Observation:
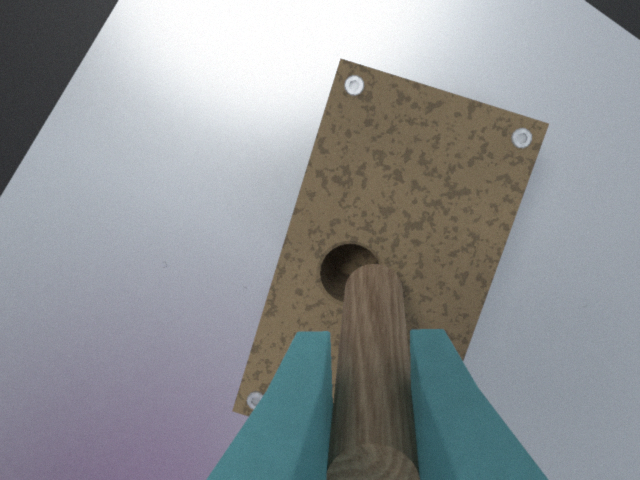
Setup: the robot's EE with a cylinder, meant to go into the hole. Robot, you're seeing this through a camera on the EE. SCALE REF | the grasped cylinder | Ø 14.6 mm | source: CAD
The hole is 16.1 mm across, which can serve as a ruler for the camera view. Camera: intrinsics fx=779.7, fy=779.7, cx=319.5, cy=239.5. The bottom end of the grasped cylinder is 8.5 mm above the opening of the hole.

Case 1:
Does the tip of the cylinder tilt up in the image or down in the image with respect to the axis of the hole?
Up

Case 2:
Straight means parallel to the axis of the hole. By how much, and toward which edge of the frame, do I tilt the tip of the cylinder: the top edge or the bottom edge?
7.8° toward the bottom edge

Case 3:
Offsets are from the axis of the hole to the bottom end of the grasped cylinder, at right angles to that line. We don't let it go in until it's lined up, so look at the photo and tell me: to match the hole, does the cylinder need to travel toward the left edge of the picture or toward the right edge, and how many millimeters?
Toward the left edge, 6.2 mm

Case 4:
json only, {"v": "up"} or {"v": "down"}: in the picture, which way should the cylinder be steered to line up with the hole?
{"v": "up"}

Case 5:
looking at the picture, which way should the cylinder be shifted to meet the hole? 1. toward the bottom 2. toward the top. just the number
2

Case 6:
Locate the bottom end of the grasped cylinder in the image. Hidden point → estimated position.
[373, 291]

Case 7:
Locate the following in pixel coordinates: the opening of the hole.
[350, 274]

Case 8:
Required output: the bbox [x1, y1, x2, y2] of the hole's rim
[320, 244, 380, 303]

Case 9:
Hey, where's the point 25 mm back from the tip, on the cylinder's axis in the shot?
[373, 332]

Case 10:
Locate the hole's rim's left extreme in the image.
[319, 273]

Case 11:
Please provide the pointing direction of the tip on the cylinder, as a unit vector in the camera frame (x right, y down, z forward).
[0.07, -0.30, 0.95]

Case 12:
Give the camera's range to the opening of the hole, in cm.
20.7 cm

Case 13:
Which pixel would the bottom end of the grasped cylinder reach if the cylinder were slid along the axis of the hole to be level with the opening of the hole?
[373, 283]

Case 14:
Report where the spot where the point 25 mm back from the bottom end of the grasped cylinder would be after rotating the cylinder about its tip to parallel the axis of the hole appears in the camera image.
[373, 317]

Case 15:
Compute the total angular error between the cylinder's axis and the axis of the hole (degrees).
7.8
